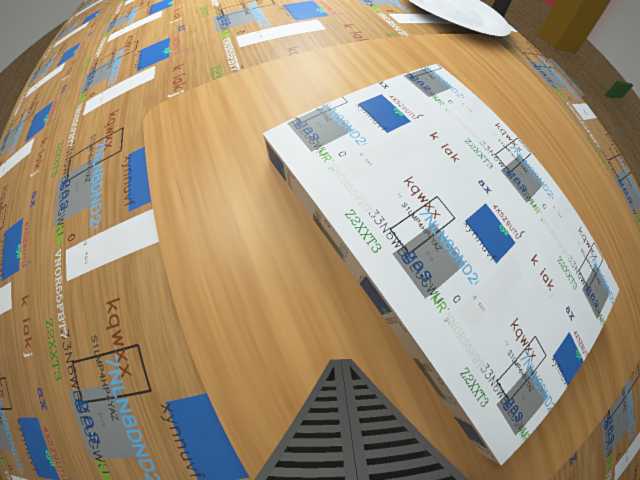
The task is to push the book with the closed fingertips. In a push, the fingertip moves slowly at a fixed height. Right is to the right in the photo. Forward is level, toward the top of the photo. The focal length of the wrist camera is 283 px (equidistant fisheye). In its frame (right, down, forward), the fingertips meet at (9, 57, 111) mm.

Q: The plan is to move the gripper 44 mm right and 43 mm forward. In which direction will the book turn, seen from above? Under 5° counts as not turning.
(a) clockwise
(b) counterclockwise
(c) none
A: c
